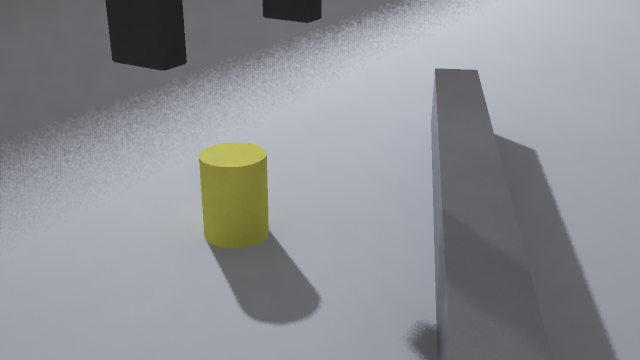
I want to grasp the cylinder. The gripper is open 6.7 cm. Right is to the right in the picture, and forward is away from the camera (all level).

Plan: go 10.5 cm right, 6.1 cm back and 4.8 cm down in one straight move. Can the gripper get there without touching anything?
No
